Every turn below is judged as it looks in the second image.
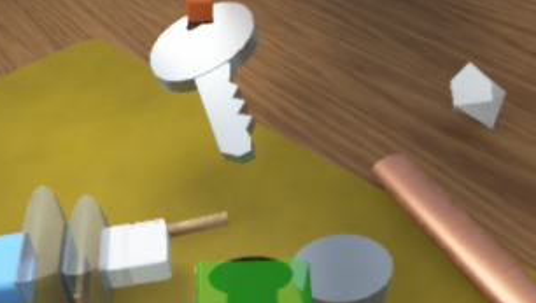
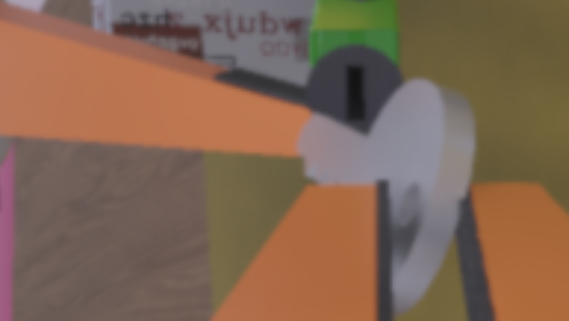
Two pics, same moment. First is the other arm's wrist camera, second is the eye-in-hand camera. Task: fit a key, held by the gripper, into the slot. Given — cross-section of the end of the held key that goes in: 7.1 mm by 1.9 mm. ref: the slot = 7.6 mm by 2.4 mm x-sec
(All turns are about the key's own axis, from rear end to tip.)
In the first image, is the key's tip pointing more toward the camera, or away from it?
toward
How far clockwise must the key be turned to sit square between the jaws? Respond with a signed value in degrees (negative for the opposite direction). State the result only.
-21
